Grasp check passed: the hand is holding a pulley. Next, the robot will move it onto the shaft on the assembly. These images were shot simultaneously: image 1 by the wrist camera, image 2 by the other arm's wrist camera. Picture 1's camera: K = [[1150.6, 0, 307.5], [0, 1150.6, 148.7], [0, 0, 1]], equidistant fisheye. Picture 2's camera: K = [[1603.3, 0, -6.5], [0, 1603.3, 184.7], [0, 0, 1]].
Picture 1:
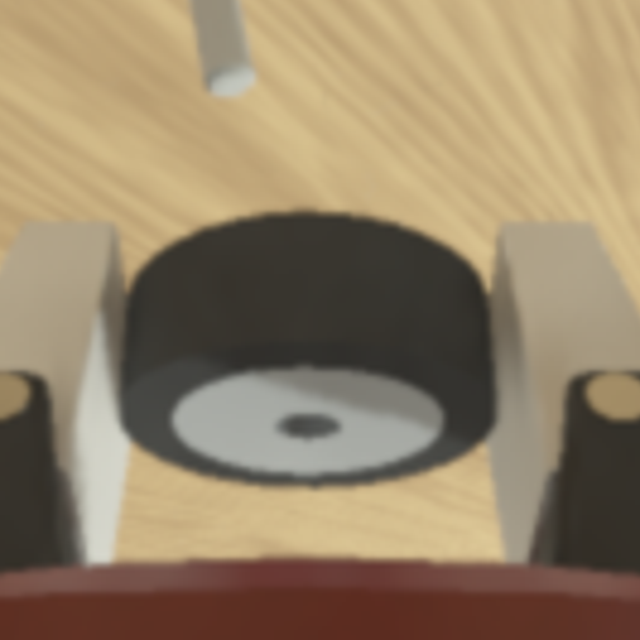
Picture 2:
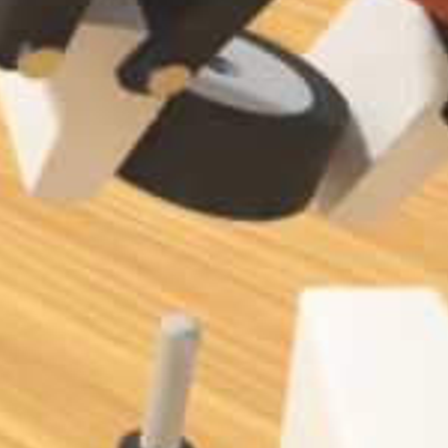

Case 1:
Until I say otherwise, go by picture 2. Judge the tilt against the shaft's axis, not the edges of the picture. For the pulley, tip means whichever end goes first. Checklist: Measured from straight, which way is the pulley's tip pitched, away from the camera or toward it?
The tip is pitched 3° toward the camera.
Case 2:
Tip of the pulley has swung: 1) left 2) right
1
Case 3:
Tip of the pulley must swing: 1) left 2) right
2
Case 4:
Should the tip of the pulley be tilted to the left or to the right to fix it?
The tip should be tilted to the right.
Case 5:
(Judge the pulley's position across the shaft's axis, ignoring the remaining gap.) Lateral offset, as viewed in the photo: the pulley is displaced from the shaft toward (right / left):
Left
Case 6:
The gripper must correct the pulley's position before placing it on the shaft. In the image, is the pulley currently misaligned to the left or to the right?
To the left
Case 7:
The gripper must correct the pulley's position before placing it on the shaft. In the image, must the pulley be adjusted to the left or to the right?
To the right
